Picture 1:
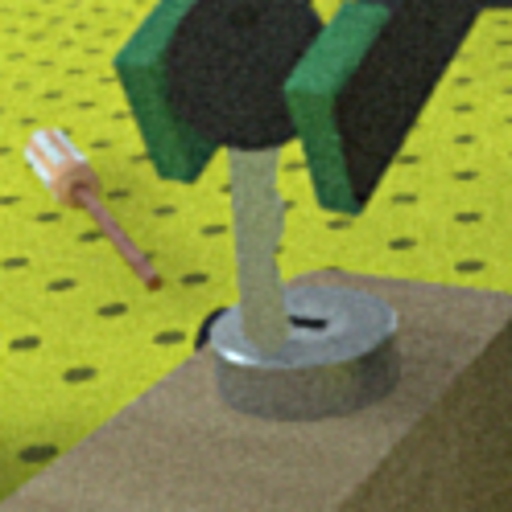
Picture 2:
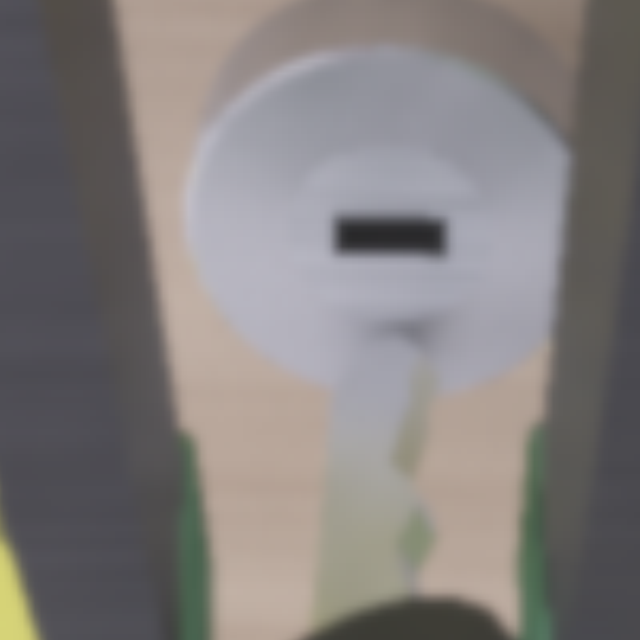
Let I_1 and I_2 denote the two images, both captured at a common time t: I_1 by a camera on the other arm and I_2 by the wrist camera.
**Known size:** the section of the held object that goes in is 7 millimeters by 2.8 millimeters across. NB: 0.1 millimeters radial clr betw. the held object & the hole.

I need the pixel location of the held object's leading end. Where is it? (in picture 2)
x=391, y=356
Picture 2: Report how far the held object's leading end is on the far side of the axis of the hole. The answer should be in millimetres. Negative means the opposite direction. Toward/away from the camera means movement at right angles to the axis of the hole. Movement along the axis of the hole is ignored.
9.1
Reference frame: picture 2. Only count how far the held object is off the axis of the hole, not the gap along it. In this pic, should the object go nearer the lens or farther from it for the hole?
Nearer
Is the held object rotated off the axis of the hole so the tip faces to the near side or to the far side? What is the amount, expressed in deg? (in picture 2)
Far side, 2 degrees
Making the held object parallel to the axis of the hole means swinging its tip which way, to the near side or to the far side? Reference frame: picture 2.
Near side
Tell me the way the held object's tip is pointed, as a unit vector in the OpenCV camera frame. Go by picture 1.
[0.06, 0.90, 0.44]
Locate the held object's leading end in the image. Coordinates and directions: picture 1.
x=270, y=348
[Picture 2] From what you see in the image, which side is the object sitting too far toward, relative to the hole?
The right
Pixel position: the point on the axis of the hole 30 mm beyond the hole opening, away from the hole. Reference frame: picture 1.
x=282, y=114
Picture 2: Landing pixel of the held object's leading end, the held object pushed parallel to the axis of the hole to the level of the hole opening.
x=392, y=354
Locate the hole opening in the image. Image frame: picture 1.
x=303, y=322
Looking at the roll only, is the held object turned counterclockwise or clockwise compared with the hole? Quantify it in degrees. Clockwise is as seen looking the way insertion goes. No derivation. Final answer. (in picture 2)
Counterclockwise, 27 degrees
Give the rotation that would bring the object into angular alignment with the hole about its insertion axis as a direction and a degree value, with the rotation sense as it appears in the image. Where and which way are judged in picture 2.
clockwise 27 deg
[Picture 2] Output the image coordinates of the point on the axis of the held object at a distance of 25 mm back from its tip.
x=376, y=598
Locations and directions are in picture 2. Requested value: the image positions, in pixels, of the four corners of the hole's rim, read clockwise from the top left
x=331, y=212, x=448, y=216, x=448, y=257, x=332, y=254
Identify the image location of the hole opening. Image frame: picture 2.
x=390, y=235
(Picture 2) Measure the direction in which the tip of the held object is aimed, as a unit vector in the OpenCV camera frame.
[0.02, -0.68, 0.73]
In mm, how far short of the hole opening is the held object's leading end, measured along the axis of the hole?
0.2 mm
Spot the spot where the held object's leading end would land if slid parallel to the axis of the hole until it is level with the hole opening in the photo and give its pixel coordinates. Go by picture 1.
x=270, y=350
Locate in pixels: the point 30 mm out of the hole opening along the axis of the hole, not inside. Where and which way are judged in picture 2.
x=355, y=539
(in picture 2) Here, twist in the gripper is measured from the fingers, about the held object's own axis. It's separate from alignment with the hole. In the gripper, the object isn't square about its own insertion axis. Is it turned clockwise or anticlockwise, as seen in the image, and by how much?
anticlockwise, 27°
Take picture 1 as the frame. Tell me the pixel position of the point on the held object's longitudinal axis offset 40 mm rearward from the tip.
x=250, y=52
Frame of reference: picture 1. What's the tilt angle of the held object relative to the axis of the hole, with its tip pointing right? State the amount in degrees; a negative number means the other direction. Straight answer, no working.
-2
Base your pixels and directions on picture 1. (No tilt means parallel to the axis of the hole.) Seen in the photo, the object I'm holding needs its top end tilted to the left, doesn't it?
Yes
